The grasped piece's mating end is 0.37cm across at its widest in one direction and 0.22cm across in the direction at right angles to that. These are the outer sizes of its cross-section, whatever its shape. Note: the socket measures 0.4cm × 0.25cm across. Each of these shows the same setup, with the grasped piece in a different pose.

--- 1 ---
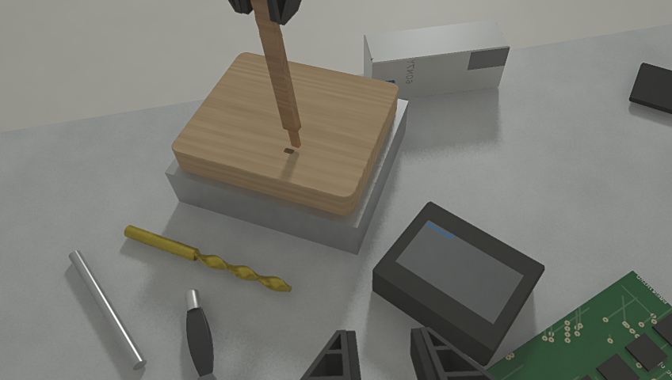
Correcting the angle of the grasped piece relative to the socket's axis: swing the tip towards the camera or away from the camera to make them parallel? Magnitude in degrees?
away, 2°
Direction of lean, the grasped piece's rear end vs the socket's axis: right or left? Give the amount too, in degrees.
left, 3°
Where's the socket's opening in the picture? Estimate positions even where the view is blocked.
(289, 151)
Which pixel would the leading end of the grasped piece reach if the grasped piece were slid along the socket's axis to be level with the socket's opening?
(296, 148)

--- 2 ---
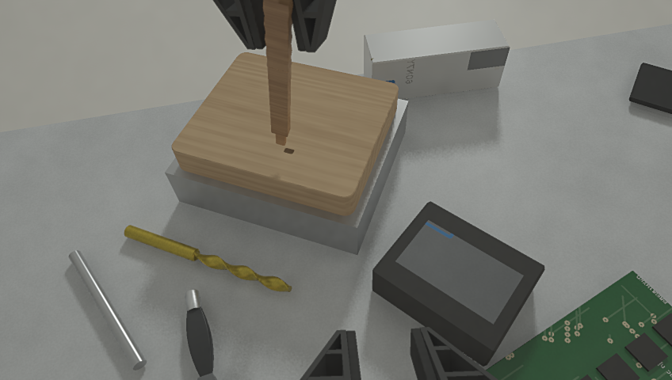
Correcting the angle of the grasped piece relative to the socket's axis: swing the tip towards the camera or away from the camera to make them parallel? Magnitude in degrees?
towards, 17°
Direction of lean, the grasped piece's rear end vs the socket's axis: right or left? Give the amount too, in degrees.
right, 4°
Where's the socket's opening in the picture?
(289, 151)
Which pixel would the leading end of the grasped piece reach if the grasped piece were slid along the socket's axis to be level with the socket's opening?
(283, 154)

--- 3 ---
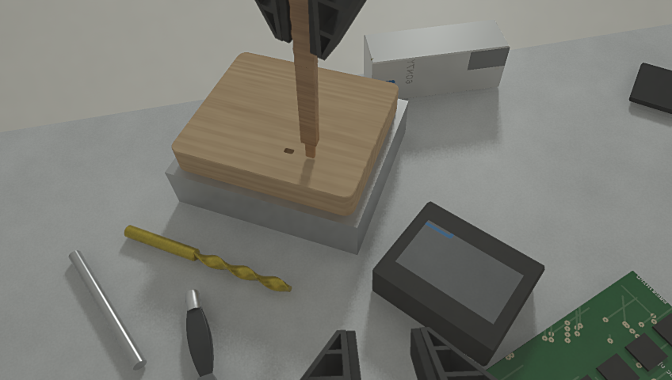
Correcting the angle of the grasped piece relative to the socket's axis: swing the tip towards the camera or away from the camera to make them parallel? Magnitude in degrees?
towards, 7°
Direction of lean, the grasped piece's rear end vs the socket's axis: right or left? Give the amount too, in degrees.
right, 2°
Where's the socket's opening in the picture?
(289, 151)
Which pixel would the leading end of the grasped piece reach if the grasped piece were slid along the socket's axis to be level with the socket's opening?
(310, 157)

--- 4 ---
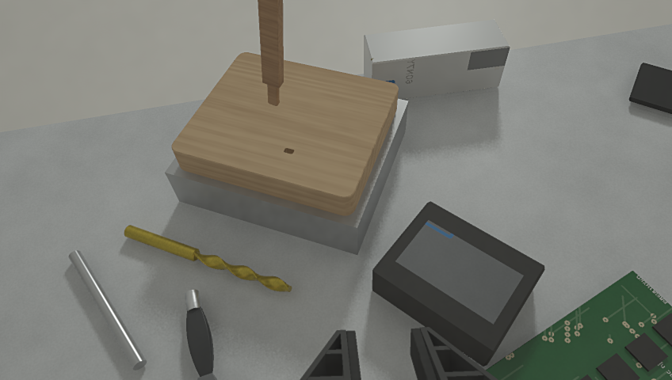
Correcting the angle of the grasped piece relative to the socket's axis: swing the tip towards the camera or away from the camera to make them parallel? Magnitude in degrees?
towards, 4°
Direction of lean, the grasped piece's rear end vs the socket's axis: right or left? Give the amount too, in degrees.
right, 6°
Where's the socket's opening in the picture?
(289, 151)
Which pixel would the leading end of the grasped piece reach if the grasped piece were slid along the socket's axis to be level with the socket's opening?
(284, 157)
